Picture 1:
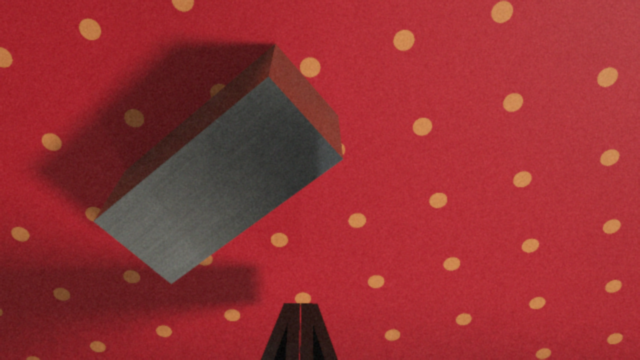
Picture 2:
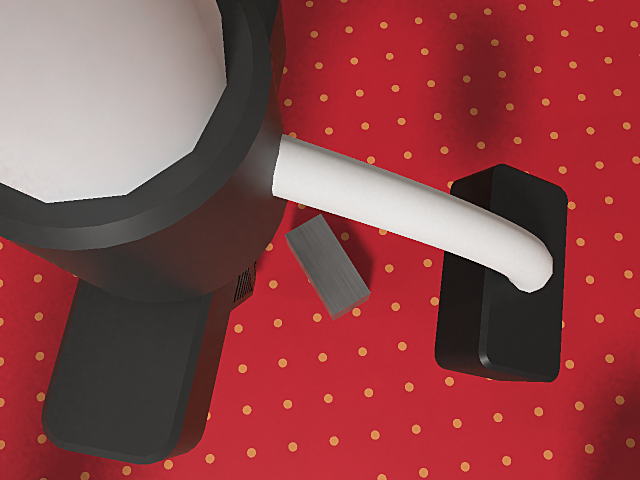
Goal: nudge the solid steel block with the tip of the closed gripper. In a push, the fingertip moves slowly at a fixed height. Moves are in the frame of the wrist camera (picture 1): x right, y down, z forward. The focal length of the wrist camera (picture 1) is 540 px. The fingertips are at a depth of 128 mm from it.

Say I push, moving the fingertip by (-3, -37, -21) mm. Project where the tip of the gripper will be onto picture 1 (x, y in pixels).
(282, 163)

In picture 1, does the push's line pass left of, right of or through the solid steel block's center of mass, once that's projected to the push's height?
Right of it

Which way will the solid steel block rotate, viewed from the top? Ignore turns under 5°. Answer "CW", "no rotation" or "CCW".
CCW
